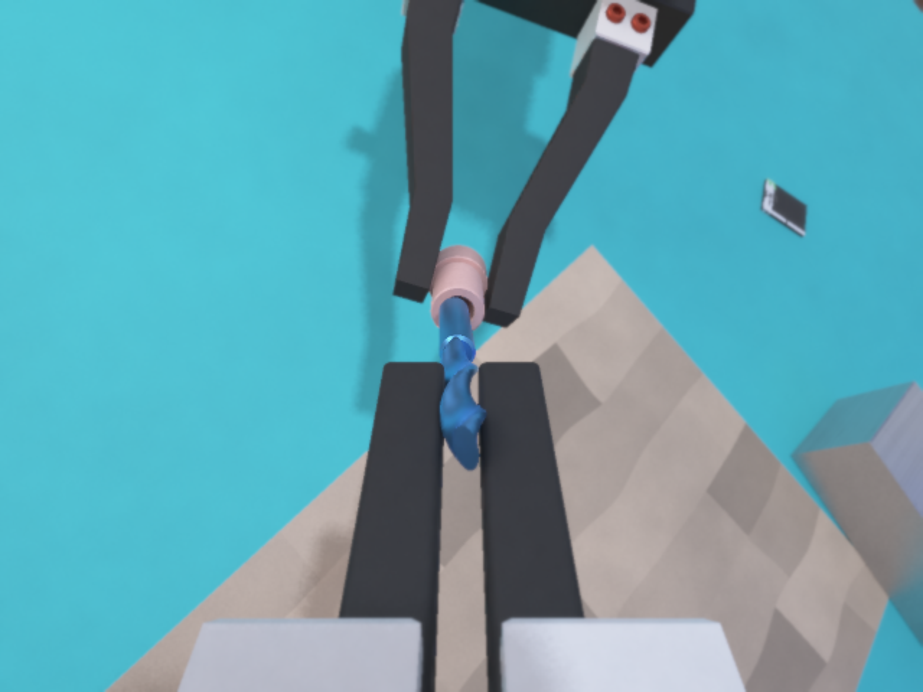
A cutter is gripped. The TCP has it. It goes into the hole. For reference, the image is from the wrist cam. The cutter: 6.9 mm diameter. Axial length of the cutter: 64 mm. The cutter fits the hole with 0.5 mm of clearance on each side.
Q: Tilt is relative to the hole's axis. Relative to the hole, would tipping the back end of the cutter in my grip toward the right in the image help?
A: No

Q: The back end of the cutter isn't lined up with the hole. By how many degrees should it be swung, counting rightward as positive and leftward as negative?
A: -1.9°

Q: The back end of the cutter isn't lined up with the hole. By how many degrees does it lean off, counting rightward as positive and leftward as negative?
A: +1.9°

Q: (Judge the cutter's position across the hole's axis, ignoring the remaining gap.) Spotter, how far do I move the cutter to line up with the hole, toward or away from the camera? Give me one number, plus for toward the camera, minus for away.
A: -1.2 mm

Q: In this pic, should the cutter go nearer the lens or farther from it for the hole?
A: Farther

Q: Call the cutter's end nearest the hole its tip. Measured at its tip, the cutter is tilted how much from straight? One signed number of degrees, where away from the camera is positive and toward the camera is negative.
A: +8.3°

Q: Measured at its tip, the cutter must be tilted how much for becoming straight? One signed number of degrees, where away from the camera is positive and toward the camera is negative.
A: -8.3°

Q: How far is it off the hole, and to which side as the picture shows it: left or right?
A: 1.0 mm to the left

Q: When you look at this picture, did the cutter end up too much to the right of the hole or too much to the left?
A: left
